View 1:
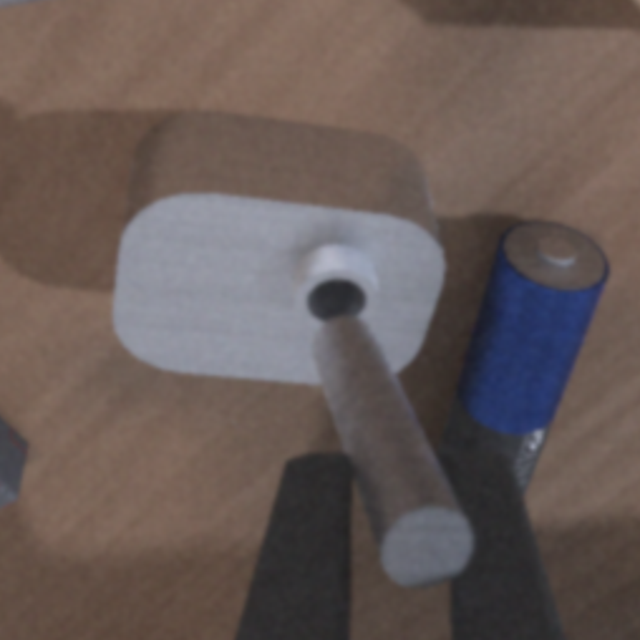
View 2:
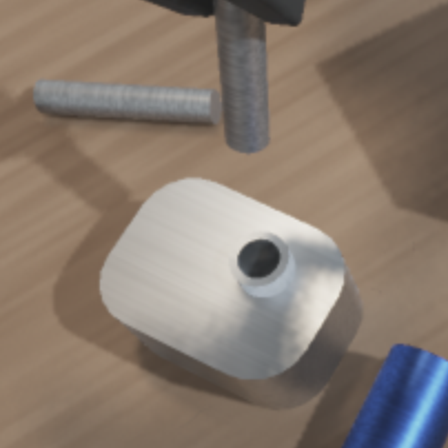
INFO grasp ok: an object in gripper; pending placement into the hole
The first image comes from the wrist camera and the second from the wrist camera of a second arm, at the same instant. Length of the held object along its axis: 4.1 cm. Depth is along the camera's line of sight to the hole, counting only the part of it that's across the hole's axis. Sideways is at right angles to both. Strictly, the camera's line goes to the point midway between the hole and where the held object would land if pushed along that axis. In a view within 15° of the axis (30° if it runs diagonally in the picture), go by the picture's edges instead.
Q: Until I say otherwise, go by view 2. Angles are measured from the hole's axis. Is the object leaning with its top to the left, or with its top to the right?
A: Top to the right
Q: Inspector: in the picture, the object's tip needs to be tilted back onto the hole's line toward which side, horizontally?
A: Right
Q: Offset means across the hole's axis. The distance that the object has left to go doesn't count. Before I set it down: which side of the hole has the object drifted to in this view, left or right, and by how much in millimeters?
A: Right, 10 millimeters
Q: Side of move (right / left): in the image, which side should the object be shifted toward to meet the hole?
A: Left
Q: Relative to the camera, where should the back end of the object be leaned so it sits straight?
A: Toward the camera
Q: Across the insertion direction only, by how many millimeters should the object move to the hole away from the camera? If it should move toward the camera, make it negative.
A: -10 mm
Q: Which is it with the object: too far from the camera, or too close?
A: Too far from the camera, 10 mm.
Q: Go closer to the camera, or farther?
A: Closer.
